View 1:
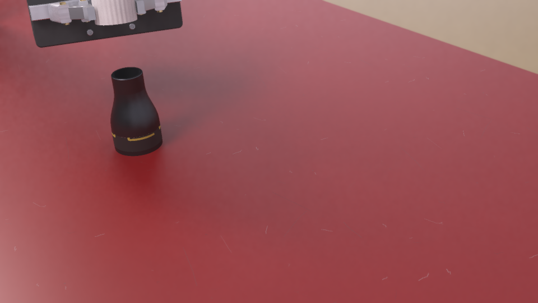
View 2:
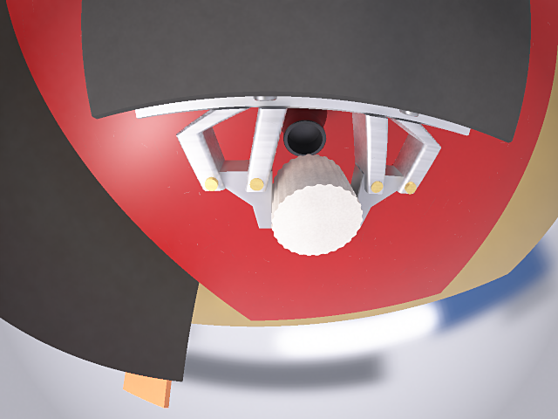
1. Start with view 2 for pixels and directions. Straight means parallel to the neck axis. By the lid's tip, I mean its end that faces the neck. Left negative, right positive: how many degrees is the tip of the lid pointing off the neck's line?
-4°

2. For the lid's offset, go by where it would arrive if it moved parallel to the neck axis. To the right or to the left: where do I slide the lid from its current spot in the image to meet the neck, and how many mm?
To the right, 1.1 mm

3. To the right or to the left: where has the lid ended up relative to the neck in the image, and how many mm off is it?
To the left, 1.1 mm

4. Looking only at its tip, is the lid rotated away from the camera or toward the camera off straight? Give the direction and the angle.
Away from the camera, 10°

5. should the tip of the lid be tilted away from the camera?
no
